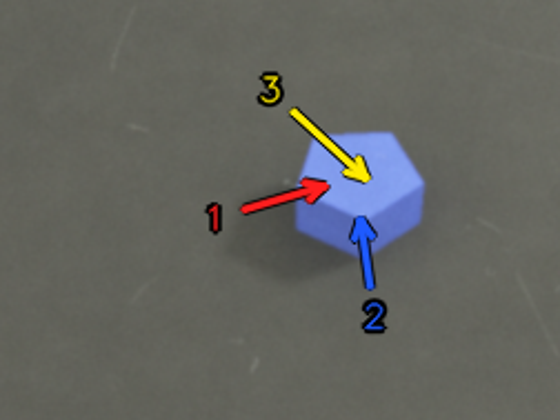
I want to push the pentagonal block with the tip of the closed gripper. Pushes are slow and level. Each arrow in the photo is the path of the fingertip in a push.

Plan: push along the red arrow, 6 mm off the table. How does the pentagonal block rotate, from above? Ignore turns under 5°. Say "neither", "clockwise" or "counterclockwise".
clockwise

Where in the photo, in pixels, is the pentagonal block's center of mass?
(357, 191)

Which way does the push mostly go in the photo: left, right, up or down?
right

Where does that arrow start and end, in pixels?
From (244, 209) to (324, 186)
